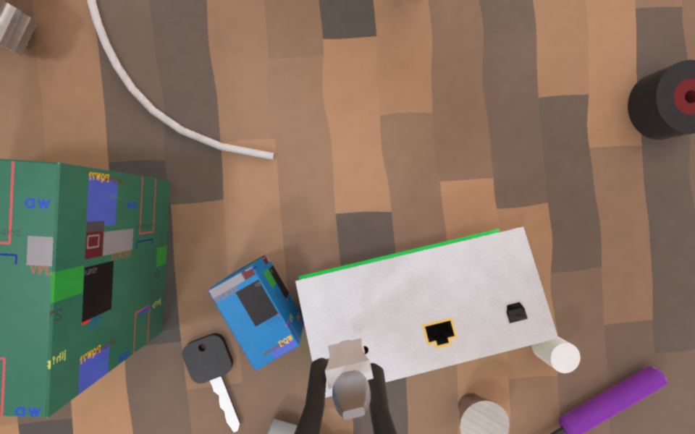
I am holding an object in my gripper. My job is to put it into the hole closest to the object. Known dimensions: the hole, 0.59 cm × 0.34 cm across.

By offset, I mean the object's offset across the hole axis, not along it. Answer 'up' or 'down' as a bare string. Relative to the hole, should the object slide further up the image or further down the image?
down
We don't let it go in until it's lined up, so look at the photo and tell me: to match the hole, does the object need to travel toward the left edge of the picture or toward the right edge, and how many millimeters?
Toward the right edge, 7 mm
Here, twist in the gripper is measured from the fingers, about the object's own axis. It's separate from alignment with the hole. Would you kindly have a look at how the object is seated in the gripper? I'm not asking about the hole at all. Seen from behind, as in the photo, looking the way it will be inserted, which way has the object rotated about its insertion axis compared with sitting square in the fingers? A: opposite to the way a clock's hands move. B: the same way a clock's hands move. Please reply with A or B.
A
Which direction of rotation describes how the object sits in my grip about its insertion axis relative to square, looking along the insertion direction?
Counterclockwise
